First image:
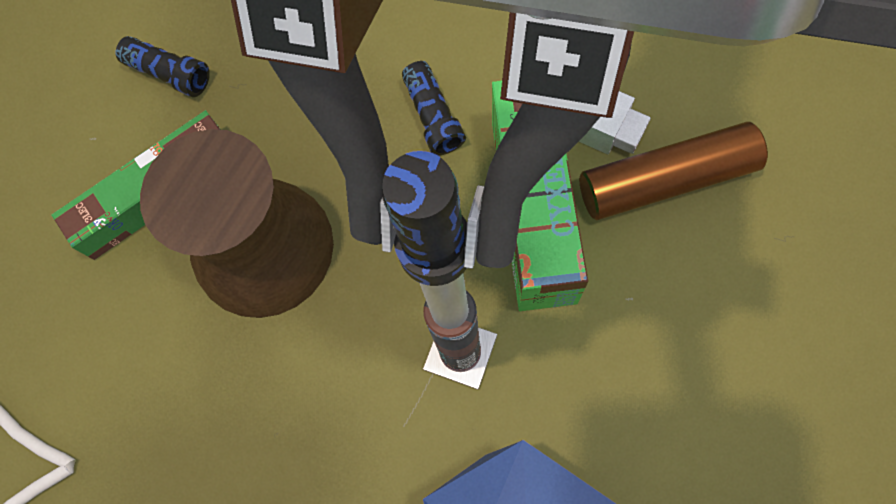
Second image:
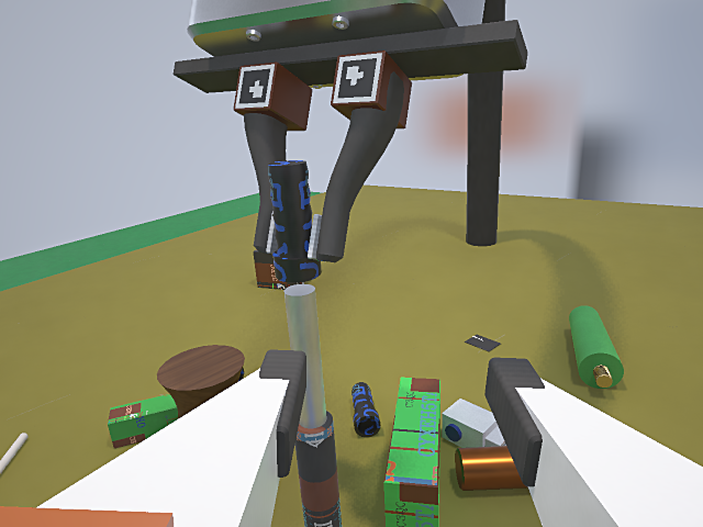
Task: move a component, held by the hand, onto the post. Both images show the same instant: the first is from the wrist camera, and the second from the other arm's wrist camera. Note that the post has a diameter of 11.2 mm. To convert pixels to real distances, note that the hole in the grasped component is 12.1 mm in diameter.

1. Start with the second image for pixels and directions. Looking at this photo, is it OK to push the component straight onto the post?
Yes. It's lined up and straight, so guide it straight on.
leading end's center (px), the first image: [435, 250]
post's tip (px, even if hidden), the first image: [436, 258]
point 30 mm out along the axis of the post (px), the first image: [424, 214]
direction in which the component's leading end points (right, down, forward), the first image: [0.06, 0.29, 0.96]
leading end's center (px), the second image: [298, 274]
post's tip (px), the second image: [299, 289]
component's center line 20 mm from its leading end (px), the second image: [293, 219]
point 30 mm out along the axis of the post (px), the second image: [291, 208]
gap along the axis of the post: 5.9 mm
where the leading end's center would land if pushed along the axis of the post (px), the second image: [300, 289]
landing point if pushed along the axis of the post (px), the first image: [437, 257]
